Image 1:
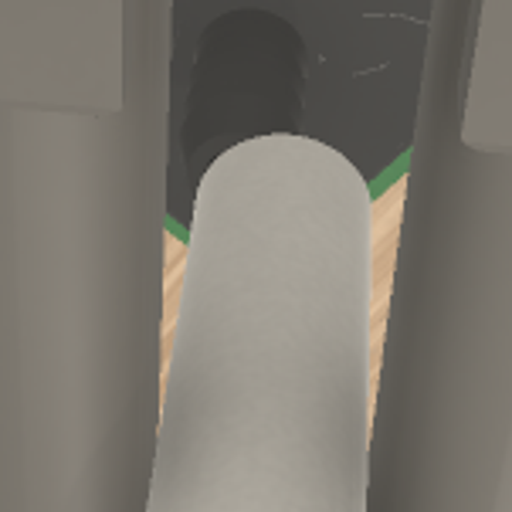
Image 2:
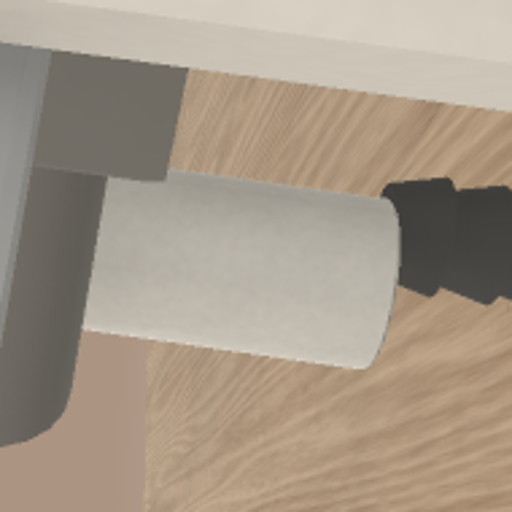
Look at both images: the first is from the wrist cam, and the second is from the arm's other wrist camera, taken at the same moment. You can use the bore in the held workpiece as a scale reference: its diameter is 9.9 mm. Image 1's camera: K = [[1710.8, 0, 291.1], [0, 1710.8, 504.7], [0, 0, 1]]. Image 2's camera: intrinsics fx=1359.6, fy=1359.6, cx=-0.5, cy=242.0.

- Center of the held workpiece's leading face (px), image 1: [283, 210]
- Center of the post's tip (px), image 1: [236, 177]
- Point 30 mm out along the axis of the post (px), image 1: [203, 433]
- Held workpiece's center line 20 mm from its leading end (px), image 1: [269, 372]
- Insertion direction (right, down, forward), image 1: [0.04, -0.67, 0.74]
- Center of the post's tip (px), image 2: [382, 229]
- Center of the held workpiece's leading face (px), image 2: [376, 284]
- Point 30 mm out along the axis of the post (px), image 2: [4, 176]
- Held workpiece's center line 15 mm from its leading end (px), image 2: [184, 257]
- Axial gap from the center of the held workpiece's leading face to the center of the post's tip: 0.2 mm
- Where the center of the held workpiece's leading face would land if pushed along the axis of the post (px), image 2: [378, 284]
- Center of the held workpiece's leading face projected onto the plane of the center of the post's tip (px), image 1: [283, 209]

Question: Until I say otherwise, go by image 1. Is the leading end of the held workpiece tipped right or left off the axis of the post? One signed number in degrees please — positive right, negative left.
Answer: 0

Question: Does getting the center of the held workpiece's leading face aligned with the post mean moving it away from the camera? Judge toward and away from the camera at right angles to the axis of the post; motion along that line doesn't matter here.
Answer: No

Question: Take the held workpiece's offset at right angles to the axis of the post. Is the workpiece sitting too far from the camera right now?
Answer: Yes

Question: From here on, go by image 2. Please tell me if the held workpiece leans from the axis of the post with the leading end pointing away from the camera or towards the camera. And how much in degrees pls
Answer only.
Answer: 0°

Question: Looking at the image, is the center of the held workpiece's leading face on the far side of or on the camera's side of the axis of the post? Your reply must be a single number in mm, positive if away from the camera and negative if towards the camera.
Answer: -1.3

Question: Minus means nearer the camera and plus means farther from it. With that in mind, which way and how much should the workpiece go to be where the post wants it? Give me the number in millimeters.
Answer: +1.3 mm
